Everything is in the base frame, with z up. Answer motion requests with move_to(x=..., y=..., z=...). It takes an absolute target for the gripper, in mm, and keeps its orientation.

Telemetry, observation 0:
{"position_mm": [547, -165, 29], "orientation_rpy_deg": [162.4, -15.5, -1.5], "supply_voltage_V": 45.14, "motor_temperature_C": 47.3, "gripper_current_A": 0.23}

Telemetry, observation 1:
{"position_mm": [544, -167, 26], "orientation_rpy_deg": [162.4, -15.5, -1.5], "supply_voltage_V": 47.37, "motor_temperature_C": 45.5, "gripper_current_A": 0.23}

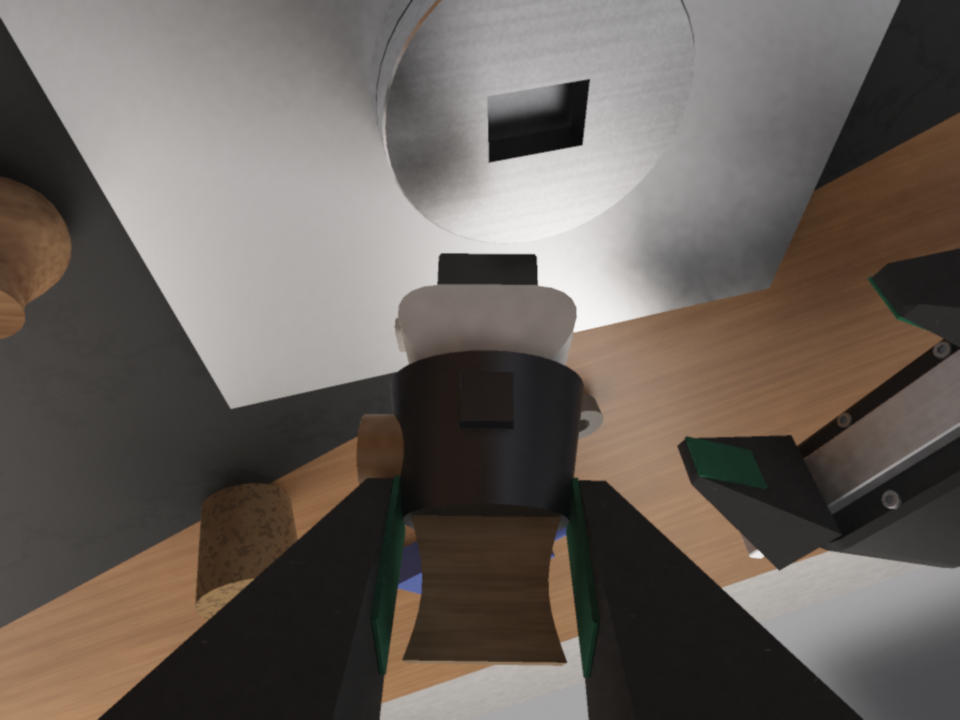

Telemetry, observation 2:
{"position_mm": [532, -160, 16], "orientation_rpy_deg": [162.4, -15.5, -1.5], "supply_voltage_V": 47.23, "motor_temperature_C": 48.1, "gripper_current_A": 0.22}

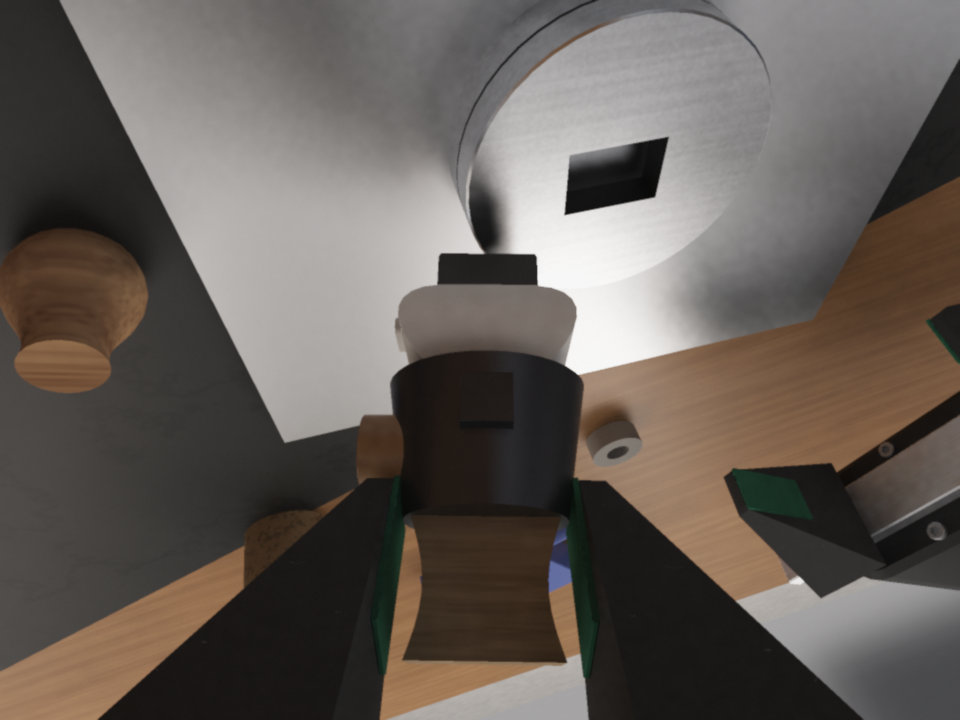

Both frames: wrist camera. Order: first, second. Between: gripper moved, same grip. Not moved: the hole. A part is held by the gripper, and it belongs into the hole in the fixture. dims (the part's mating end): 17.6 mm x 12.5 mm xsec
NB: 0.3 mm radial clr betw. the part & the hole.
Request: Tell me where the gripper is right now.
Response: [532, -160, 16]
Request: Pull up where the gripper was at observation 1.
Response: [544, -167, 26]
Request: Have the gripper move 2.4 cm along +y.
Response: move_to(x=532, y=-136, z=16)
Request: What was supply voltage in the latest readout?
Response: 47.23 V
